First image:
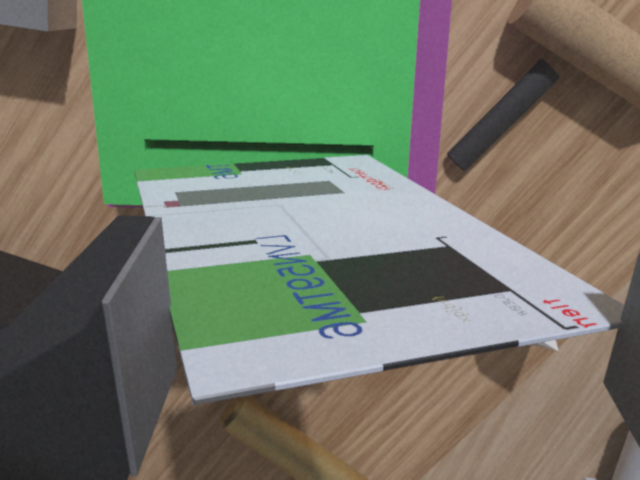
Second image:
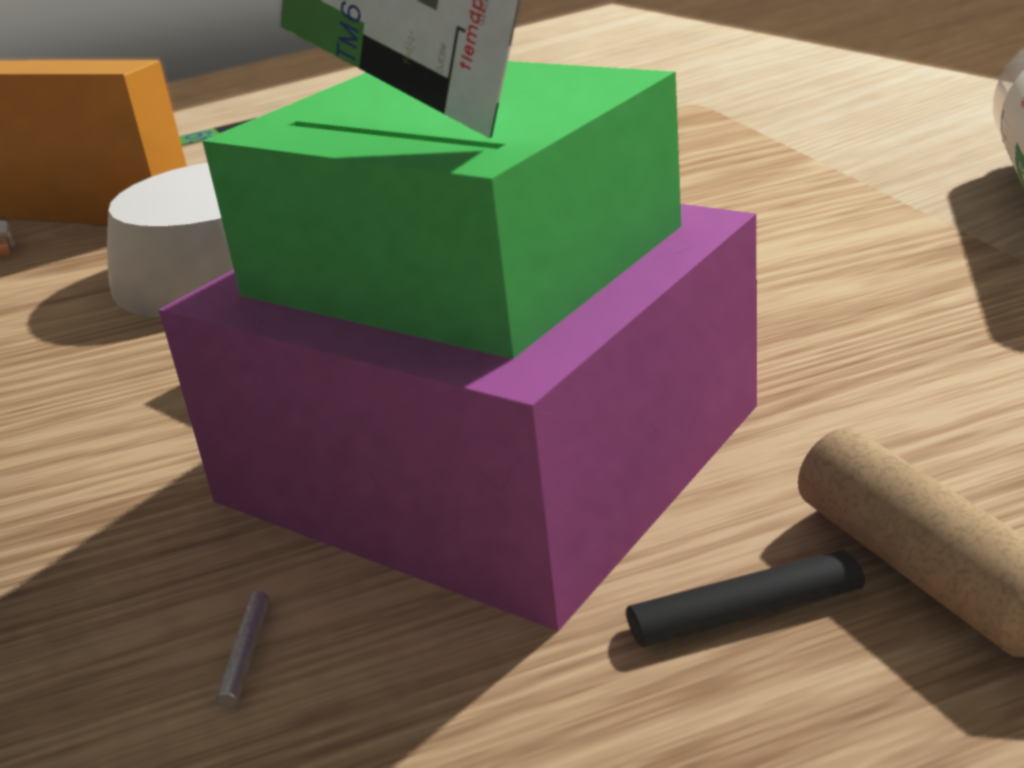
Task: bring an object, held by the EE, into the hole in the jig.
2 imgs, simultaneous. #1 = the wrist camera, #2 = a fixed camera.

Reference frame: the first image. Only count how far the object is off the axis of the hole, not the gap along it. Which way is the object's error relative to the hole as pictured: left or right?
Right

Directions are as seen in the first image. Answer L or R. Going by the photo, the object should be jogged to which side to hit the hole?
L

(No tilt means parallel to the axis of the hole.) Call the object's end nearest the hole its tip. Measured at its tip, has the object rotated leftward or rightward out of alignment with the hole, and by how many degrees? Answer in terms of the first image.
Leftward, 21°

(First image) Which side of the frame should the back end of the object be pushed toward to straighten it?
Left

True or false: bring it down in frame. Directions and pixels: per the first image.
False

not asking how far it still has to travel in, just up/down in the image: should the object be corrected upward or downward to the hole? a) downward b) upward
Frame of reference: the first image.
b

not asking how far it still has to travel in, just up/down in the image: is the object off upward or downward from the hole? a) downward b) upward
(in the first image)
a
